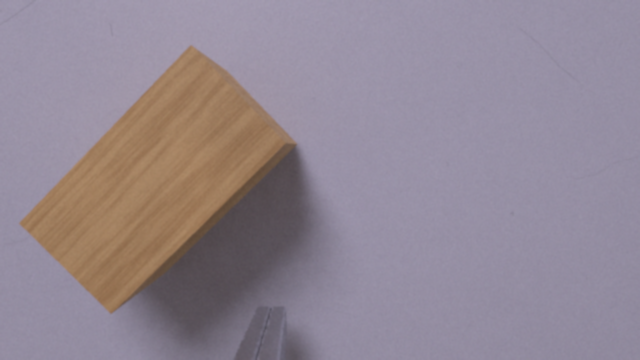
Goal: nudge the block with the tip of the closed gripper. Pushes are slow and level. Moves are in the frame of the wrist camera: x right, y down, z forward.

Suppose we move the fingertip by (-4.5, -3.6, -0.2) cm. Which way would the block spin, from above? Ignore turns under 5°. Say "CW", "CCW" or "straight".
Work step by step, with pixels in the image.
The push goes from (272, 317) to (146, 217).
In the image, it goes mostly left.
The center of mass is at (176, 178). Projected to the push's height, it's at (181, 177).
The push's line passes below the center of mass.
Pushing left, below the center of mass, turns it clockwise.
Answer: CW

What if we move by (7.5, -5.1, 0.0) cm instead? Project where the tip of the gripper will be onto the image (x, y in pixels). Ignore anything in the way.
(478, 177)

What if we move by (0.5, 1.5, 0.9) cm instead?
(289, 348)
